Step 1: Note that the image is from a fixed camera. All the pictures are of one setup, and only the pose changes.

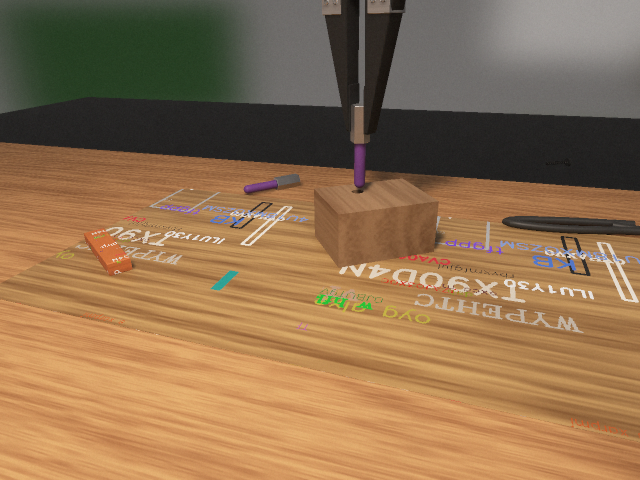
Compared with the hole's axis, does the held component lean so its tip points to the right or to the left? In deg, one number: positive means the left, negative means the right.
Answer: -0.2
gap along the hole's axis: 3.4 mm

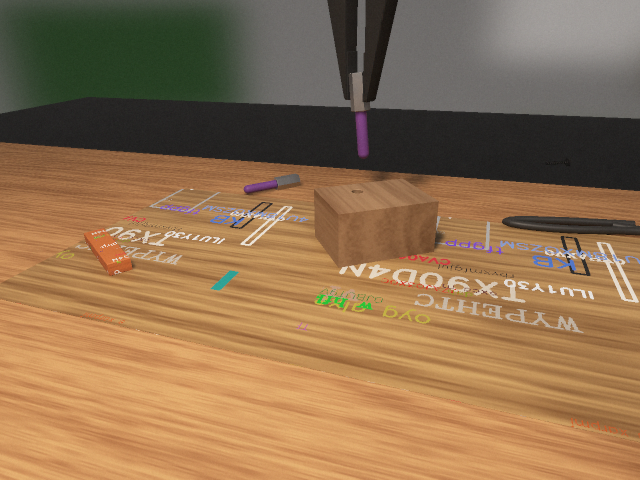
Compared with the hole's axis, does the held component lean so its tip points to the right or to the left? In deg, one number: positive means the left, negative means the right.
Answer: -5.1
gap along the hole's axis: 24.6 mm

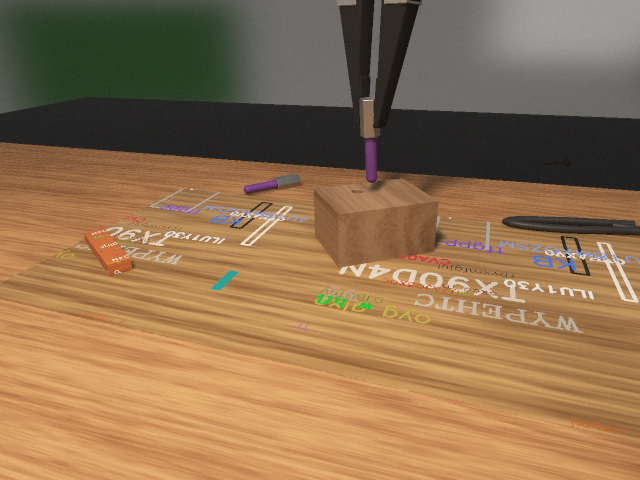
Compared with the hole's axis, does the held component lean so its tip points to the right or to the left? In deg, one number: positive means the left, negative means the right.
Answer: -3.4
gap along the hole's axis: 8.4 mm

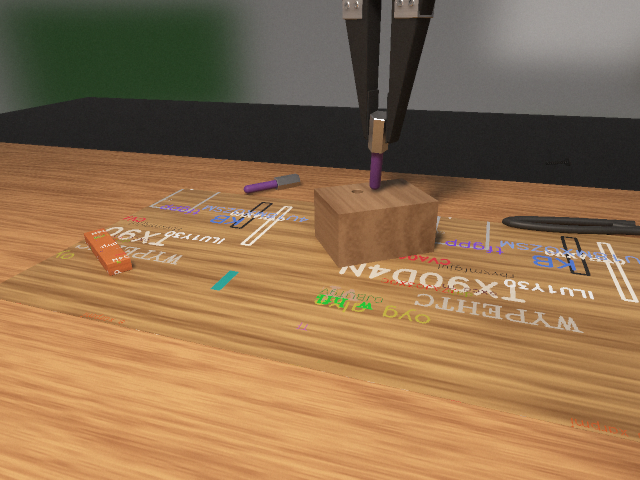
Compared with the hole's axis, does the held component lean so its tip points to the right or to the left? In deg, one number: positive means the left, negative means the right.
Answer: 1.8
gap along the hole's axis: 2.3 mm

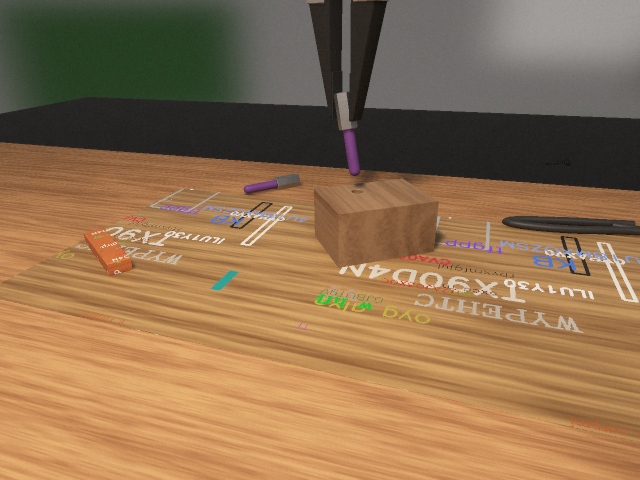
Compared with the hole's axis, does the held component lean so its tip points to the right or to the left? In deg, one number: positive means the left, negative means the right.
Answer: -9.6
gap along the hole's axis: 11.9 mm

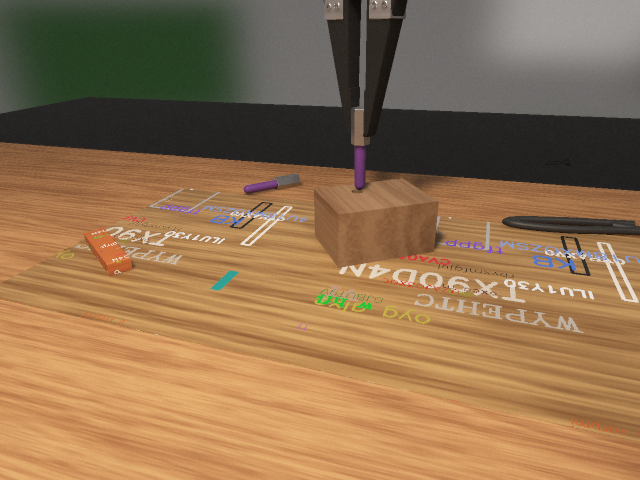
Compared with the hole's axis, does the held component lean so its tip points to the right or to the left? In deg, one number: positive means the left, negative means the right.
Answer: -0.4
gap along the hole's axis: 0.2 mm

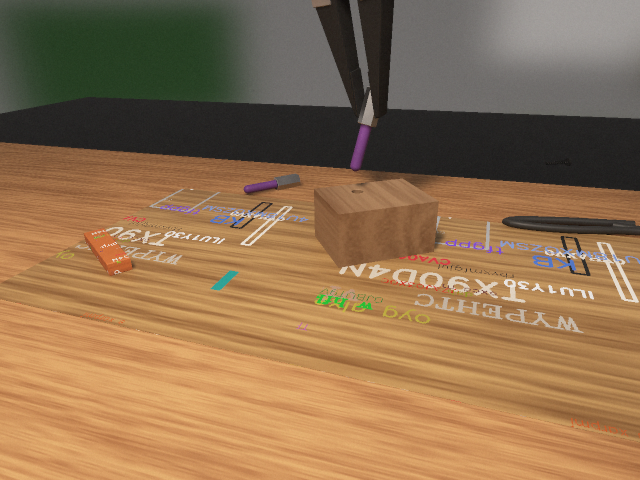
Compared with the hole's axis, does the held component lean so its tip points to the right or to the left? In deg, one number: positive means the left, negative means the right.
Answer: 14.1
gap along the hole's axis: 15.4 mm

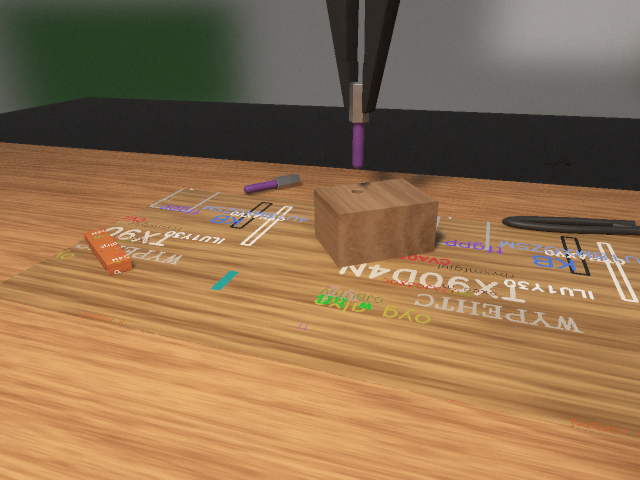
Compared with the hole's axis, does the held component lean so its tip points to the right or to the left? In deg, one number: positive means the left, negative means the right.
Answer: 0.0
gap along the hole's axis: 18.0 mm
